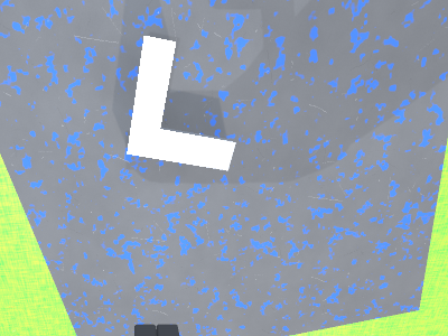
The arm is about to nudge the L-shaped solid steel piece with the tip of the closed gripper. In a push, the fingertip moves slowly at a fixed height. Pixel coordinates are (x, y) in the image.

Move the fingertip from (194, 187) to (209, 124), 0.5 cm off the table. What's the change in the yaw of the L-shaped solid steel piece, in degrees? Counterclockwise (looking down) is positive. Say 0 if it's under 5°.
38
